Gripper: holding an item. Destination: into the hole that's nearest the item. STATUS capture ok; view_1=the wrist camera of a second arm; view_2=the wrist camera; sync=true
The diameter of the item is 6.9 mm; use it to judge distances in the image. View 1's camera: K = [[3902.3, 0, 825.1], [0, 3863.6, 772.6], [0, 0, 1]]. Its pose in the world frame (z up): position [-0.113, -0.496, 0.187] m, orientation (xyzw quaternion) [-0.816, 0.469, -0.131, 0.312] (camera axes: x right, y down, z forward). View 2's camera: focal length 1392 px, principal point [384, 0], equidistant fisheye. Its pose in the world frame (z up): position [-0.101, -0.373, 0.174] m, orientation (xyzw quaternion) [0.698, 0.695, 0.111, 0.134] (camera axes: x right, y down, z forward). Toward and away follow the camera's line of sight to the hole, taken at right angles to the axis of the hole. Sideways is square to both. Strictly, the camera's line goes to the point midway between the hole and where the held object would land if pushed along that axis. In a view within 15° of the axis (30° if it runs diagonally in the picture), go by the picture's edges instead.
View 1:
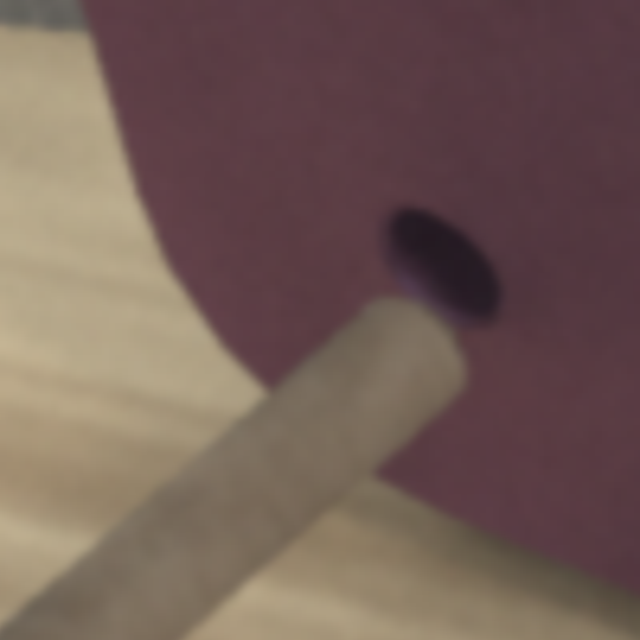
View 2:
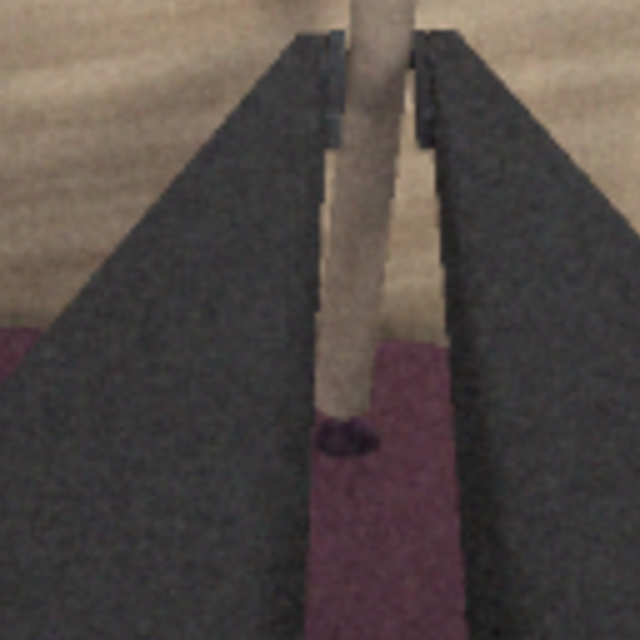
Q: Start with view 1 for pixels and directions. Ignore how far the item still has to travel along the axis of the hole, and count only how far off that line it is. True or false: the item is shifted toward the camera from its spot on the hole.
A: False
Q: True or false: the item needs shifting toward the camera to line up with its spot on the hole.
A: True
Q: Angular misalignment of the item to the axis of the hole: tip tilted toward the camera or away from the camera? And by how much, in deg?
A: Toward, 4°
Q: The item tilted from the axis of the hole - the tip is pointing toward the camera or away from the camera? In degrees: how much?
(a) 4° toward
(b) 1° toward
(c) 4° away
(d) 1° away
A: a
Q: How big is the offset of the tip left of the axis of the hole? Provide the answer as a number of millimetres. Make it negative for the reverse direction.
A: -2.2
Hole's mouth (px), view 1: [440, 268]
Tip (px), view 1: [431, 335]
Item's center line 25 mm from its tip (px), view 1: [118, 610]
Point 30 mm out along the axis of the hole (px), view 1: [107, 621]
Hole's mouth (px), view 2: [347, 437]
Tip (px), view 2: [340, 408]
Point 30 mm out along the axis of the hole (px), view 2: [340, 228]
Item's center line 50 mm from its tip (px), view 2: [380, 34]
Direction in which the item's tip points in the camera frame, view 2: [-0.10, 0.93, 0.34]
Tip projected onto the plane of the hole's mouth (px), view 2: [341, 425]
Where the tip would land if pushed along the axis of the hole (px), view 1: [459, 304]
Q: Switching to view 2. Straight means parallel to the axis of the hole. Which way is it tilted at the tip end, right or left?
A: left
